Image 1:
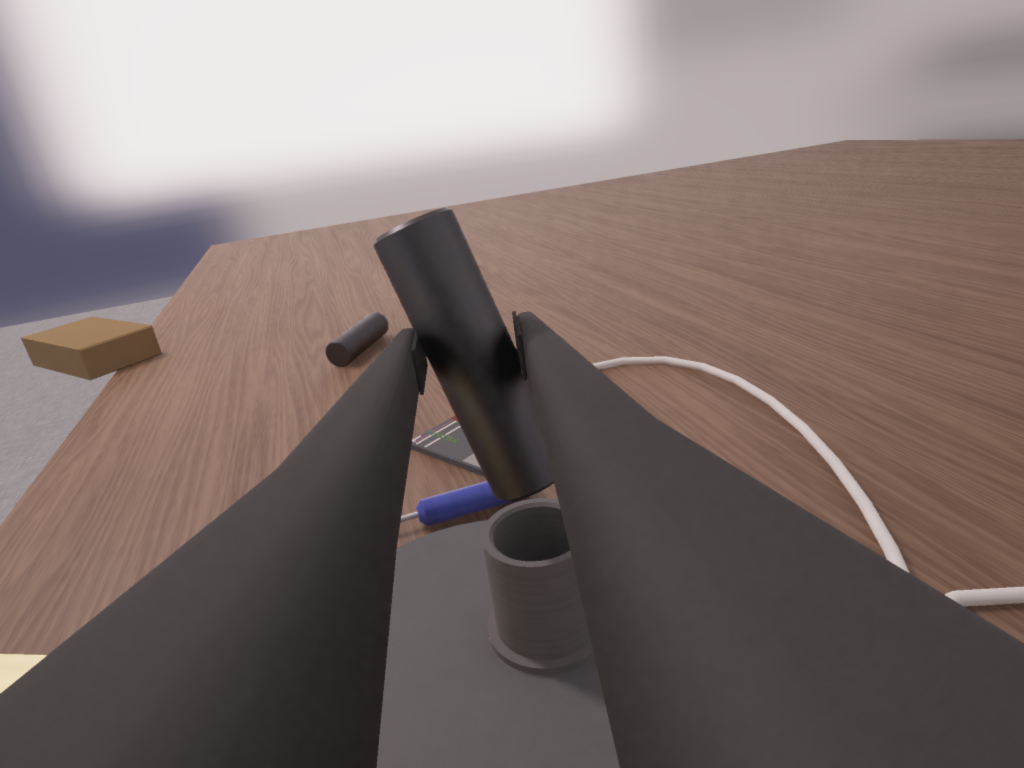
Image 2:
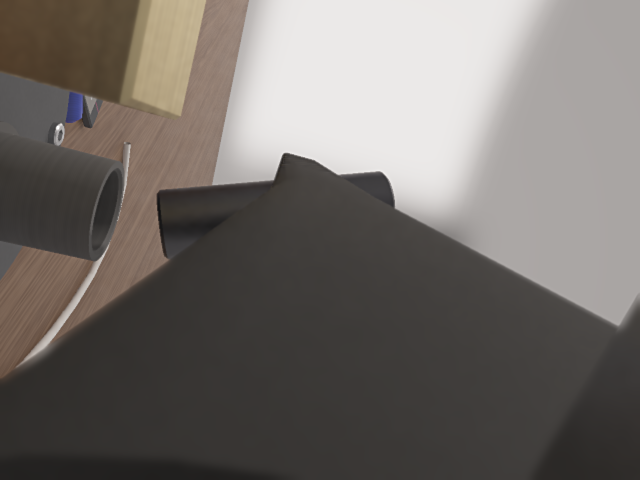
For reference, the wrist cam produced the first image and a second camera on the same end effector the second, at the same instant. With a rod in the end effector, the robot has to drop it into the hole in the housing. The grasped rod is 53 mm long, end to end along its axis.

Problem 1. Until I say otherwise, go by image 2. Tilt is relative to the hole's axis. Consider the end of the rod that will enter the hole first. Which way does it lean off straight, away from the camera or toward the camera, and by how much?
Toward the camera, 4°
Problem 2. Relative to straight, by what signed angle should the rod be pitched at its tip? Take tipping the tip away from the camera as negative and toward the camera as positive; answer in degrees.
-4°
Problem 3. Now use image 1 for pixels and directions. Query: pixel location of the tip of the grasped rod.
(532, 481)
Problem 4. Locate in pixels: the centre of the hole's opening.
(536, 529)
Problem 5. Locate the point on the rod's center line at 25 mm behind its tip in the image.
(477, 365)
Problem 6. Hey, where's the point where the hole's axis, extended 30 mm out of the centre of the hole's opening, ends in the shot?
(519, 394)
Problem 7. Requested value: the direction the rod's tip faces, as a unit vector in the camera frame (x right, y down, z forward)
[0.41, 0.89, 0.19]
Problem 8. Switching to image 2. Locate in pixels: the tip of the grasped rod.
(160, 225)
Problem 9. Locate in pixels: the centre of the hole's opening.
(108, 211)
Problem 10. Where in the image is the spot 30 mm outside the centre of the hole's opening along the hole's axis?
(244, 243)
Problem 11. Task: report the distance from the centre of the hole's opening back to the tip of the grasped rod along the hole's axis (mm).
11.3
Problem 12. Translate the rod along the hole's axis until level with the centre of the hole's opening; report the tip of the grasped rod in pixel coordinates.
(107, 212)
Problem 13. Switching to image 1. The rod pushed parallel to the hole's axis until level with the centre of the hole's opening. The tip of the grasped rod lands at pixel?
(538, 529)
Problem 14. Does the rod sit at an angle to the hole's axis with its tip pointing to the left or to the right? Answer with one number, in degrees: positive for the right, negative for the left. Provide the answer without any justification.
17
